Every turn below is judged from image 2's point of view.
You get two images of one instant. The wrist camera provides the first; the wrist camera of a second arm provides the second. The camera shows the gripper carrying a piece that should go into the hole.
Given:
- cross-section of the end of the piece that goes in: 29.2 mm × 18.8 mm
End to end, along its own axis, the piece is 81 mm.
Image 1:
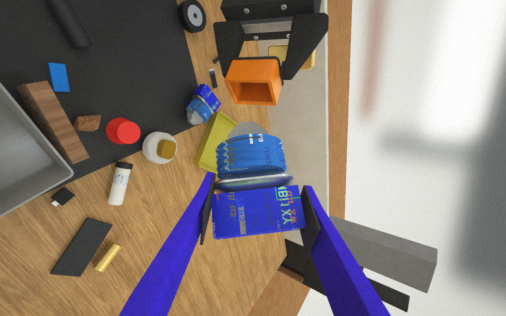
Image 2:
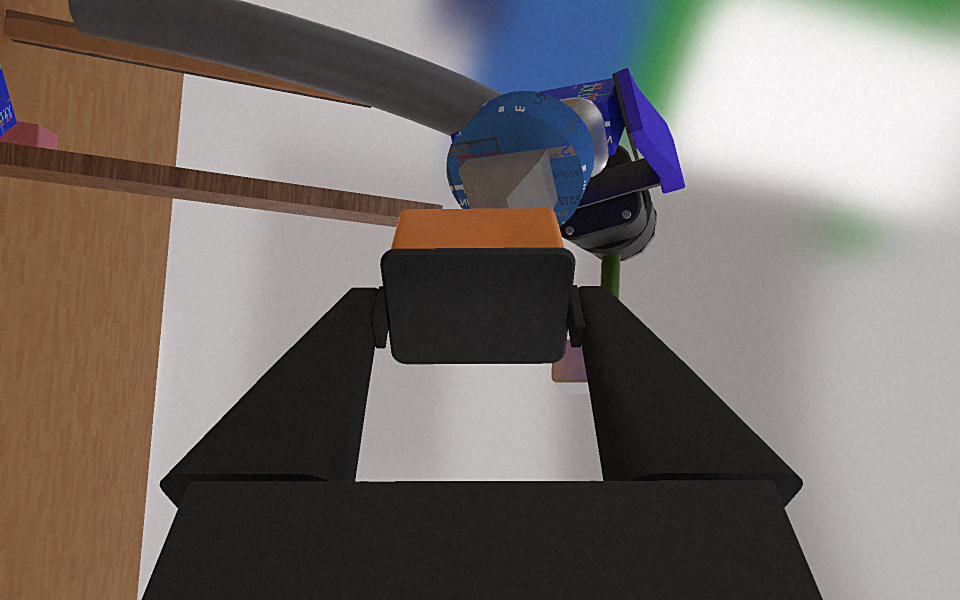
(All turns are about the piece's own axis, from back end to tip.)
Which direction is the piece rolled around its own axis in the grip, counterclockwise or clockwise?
Clockwise
